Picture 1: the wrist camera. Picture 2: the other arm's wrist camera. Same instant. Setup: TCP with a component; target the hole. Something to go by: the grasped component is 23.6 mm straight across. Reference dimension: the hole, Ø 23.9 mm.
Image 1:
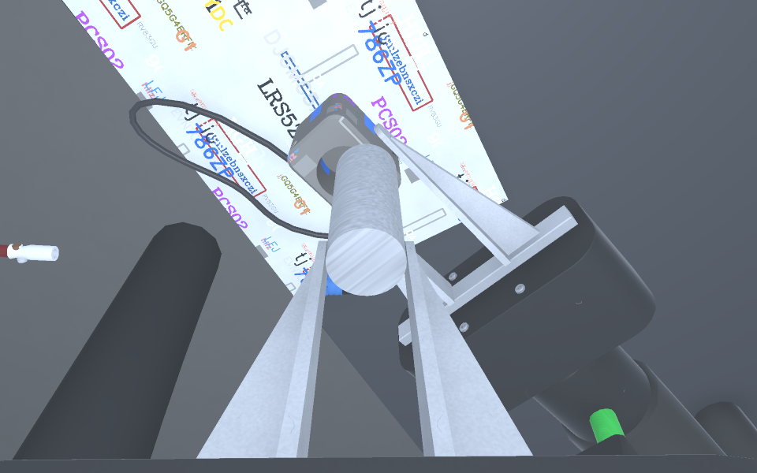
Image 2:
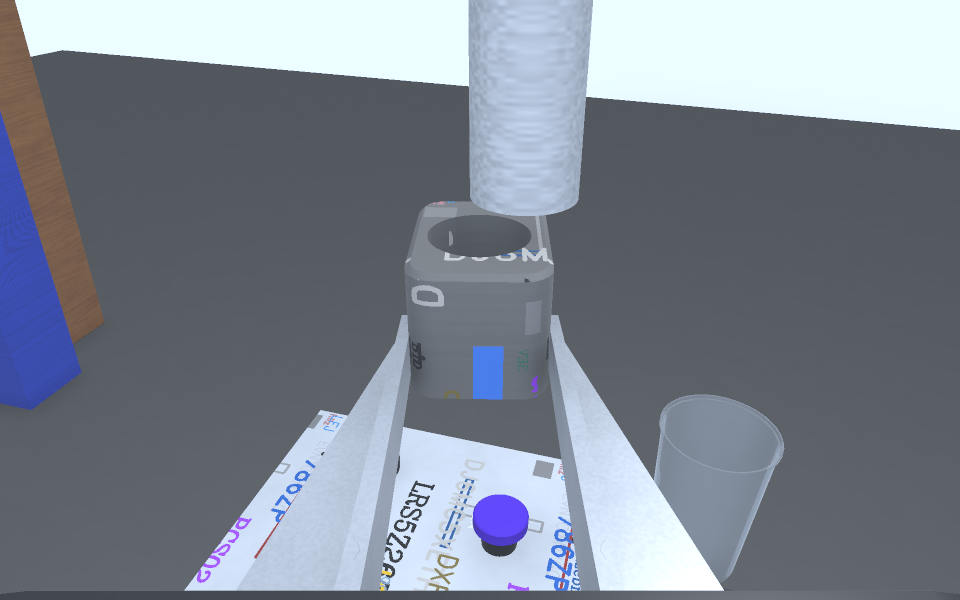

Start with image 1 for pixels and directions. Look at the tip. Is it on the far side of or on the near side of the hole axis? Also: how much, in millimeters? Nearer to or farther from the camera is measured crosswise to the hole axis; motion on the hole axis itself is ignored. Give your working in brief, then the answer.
Image 1: tip at (366, 172), hole at (345, 173)
Image 2: tip at (523, 195), hole at (479, 234)
Let g be the gap along the axis, d the offset away from image 1's camera, and s the offset to the right in image 1
s ≈ 8.4 mm
In image 1 it looks -1.1 mm out along the axis: 0.41 g + 0.91 d - 0.04 s = -1.1
In image 2 it looks 8.5 mm out along the axis: 0.92 g - 0.28 d - 0.29 s = 8.5
Solving: g = 10.2 mm, d = -5.4 mm
So: near side, 5.4 mm
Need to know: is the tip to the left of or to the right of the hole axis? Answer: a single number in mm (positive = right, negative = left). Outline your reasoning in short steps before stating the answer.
Tip at (366, 172), hole at (345, 173)
Gap along the axis ≈ 10.3 mm
Pushed straight in, it lands at (366, 161)
Its miss has a component of 20.4 px right
Scale that way ≈ 2.44 px/mm
Offset = 20.4 / 2.44 = 8.4 mm
So: 8.4
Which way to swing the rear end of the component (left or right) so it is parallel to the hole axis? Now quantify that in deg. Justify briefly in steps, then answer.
Tip at (366, 172)
50 mm back along its center line: (366, 238)
If it were straight, that would be at (366, 238)
The difference has a component of 0.0 px left
At about 3.2 px/mm, that's 0.0 / 3.2 = 0.0 mm
Its rear end leans asin(0.0 / 50) = 0° that way
So: 0°
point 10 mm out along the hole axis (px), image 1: (344, 183)
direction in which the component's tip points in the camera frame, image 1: [-0.02, -0.52, 0.86]
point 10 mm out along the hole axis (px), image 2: (479, 193)
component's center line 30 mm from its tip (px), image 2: (528, 51)
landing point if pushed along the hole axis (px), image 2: (522, 238)
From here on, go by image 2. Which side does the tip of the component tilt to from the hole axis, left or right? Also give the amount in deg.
0°
